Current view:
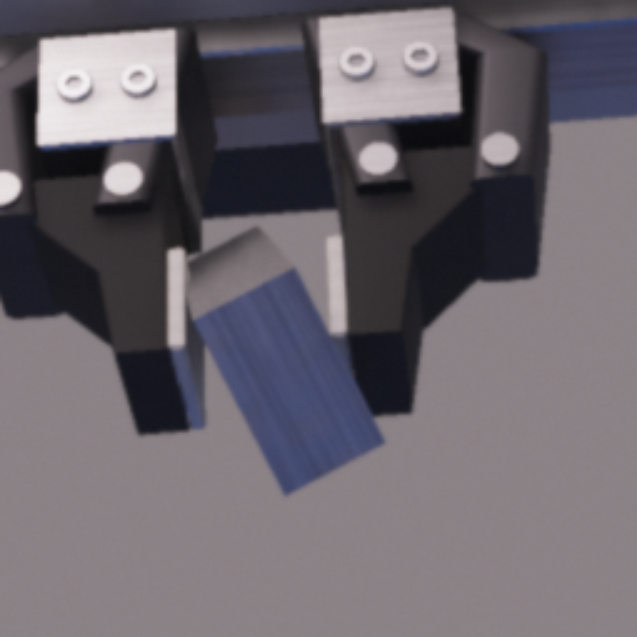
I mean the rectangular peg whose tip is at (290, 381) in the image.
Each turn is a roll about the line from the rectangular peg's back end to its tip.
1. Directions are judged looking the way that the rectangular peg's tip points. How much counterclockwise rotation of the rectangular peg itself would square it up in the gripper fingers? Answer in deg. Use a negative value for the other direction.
23
